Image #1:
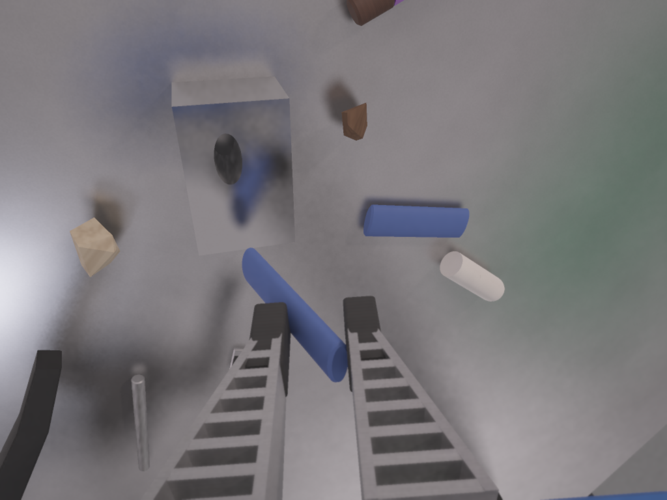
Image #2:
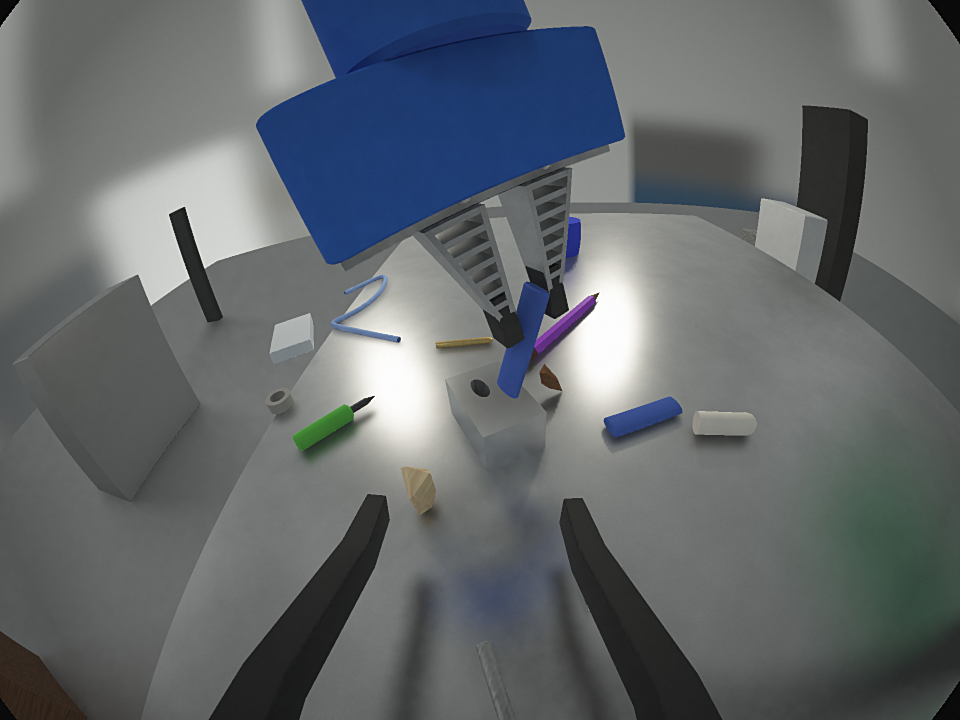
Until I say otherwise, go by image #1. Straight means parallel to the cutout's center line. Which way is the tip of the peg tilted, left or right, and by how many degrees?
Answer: Left, 19 degrees

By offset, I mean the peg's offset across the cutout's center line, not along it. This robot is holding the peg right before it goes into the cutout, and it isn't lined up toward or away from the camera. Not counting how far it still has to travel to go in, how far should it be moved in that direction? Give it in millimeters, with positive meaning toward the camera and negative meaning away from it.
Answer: +32 mm

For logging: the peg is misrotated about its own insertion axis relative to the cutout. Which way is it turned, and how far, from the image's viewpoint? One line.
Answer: counterclockwise 4 degrees

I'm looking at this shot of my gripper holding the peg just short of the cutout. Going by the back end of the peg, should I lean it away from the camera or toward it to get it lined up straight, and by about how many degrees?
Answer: Toward the camera, 4°

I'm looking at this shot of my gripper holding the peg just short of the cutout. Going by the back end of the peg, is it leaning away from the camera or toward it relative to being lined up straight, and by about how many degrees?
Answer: Away from the camera, 4°
